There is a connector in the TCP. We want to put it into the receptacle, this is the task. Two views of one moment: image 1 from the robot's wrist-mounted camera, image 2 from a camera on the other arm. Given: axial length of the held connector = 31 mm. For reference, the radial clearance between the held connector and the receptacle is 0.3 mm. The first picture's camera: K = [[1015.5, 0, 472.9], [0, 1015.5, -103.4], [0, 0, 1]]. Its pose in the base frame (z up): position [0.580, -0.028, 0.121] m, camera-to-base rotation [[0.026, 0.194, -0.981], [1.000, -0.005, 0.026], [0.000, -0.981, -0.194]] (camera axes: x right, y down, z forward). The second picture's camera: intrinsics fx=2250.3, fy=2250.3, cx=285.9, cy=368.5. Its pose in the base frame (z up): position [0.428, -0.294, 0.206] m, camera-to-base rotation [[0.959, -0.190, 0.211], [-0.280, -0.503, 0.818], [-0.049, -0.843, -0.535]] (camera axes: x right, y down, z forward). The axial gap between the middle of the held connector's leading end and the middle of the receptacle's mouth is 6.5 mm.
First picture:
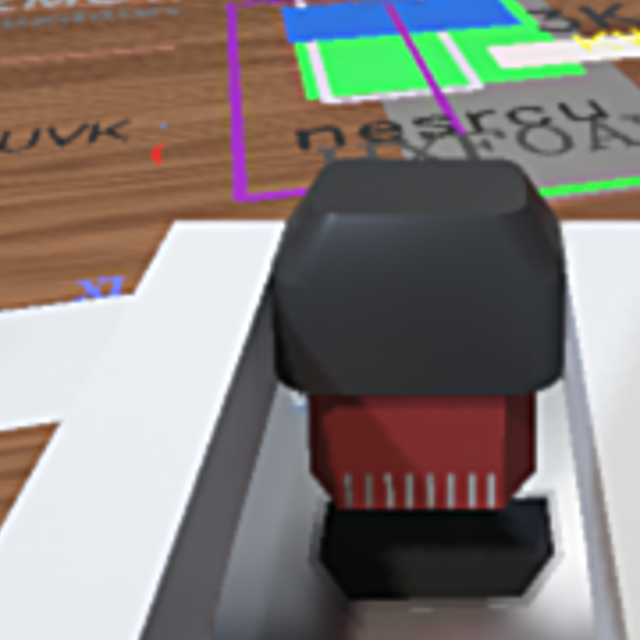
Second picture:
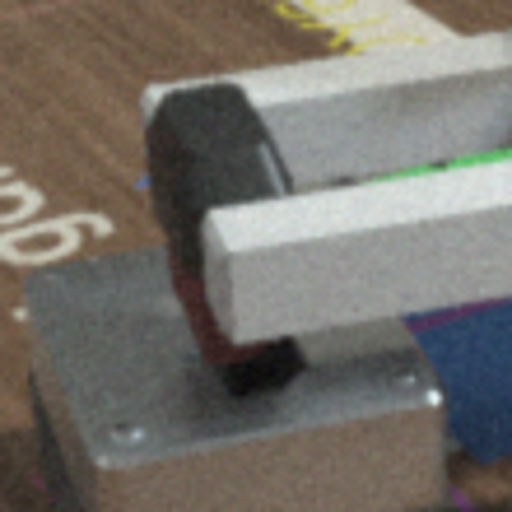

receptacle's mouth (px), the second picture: (252, 347)

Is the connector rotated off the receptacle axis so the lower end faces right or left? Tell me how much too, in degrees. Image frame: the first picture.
0 degrees
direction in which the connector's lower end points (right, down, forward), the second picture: [0.05, 0.84, 0.54]
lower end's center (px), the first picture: (423, 465)
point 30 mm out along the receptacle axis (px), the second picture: (239, 158)
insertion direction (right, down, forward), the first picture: [0.00, 0.98, 0.19]

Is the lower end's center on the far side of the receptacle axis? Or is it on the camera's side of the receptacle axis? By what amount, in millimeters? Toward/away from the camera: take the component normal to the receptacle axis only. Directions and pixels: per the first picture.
3.4 mm to the far side

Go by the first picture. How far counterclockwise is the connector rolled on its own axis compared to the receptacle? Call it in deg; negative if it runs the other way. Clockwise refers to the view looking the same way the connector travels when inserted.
-1
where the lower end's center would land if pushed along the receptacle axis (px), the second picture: (231, 356)
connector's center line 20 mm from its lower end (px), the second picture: (219, 190)
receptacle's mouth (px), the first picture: (436, 546)
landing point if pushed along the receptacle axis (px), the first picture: (423, 520)
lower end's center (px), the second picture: (228, 317)
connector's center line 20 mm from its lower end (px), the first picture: (421, 289)
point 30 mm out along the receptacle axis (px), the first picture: (434, 275)
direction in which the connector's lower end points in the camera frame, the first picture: [0.00, 0.98, 0.19]

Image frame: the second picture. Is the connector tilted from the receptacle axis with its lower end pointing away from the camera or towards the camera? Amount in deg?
0 degrees

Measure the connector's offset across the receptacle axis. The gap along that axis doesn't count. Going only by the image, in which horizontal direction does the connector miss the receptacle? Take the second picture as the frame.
Leftward
